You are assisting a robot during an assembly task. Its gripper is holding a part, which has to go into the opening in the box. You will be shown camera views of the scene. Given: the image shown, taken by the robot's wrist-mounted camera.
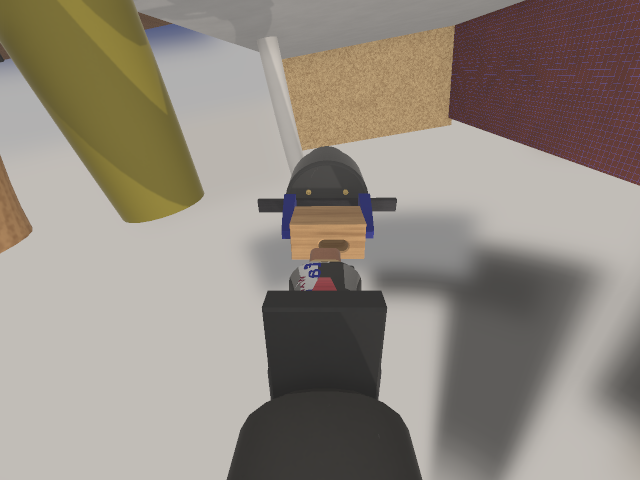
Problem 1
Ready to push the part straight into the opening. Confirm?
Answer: Not yet. Tilt the part's back end 3° to the near side, pivoting on its tip. Move the part 0.0058 m right. Then guide it straight in.
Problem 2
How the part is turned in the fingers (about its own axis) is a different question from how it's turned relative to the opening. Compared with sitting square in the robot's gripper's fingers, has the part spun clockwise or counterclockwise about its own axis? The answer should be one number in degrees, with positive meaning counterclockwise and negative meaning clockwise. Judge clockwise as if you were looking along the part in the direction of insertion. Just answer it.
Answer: 0
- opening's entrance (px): x=333, y=245
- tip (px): x=325, y=252
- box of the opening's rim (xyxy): [318, 240, 348, 251]
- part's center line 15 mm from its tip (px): x=325, y=265
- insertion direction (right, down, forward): [0.00, -0.43, 0.90]
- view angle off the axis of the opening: 26°
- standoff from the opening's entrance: 0.0102 m
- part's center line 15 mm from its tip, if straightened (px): x=325, y=264
